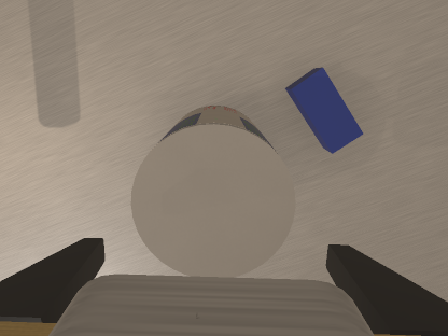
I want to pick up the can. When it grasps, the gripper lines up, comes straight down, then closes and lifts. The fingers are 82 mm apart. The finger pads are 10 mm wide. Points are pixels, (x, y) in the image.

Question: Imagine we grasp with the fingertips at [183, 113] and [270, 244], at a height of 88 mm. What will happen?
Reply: It's held firmly, and lifts cleanly.
